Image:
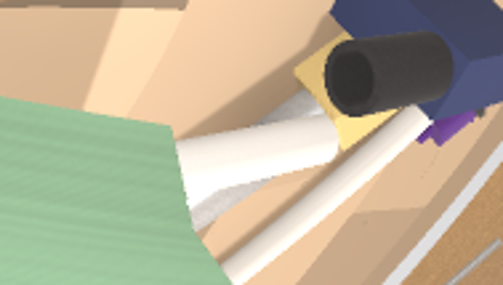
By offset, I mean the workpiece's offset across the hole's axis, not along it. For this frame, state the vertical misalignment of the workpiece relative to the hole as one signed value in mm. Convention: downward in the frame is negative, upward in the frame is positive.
-9 mm
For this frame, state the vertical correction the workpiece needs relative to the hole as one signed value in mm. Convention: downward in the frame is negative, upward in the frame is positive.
+9 mm
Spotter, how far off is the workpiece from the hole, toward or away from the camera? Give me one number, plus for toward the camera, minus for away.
-4 mm
